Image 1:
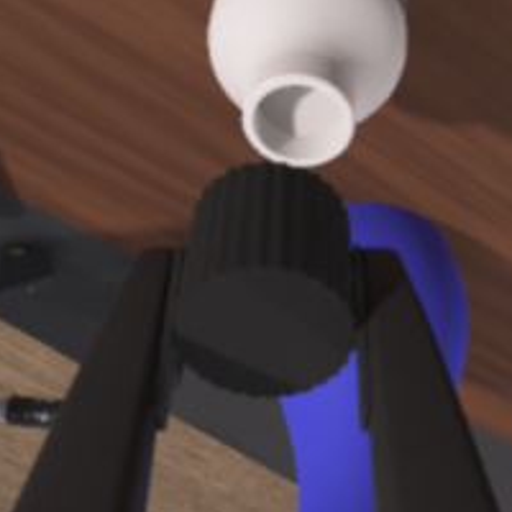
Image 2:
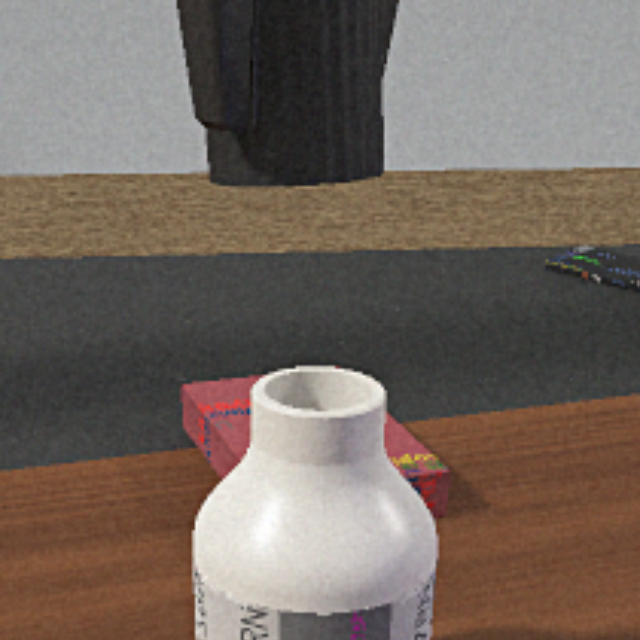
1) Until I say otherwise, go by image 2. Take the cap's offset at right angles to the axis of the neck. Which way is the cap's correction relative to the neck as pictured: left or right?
Right

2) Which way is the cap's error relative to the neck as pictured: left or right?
Left

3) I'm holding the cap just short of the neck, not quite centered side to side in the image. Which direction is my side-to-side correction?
Rightward.

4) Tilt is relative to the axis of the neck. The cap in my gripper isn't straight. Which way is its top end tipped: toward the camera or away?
Away from the camera.

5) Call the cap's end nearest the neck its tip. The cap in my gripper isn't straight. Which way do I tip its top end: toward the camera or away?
Toward the camera.

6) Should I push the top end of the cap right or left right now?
Right

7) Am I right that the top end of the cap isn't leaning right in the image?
Yes
